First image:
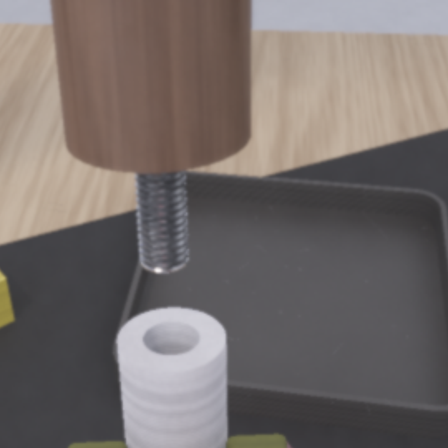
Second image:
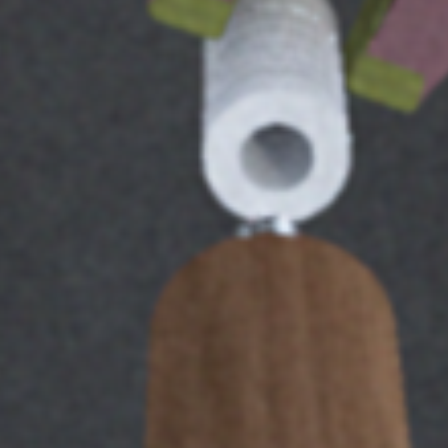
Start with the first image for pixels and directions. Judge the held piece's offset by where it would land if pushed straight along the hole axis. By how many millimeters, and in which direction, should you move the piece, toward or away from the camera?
3 mm toward the camera
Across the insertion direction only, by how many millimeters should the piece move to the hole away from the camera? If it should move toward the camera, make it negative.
-3 mm
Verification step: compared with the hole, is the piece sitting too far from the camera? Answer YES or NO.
YES
